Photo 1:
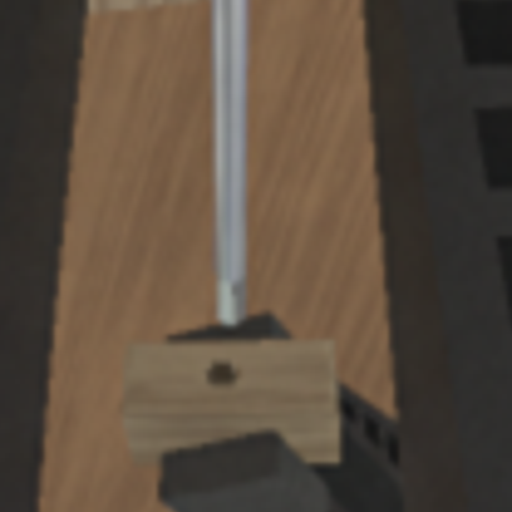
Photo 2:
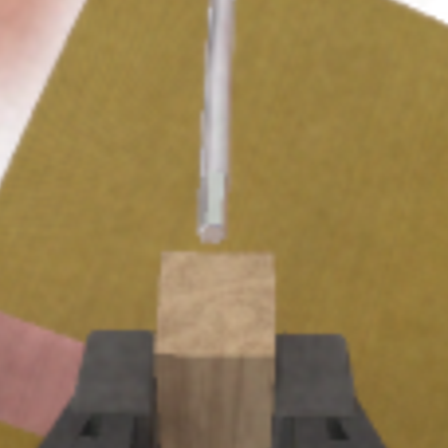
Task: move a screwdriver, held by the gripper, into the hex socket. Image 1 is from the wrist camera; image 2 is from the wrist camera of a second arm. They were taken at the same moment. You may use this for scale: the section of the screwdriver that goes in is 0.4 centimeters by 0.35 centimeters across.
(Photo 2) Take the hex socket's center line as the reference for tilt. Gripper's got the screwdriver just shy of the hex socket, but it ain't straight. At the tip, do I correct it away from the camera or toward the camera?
Toward
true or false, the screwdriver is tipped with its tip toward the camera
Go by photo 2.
false
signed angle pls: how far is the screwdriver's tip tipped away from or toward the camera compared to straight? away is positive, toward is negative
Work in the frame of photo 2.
+3°
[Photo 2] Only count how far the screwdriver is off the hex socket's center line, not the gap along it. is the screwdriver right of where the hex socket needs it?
no
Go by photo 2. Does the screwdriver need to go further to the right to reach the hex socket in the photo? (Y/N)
Y
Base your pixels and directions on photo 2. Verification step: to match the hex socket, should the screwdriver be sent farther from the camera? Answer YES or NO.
YES
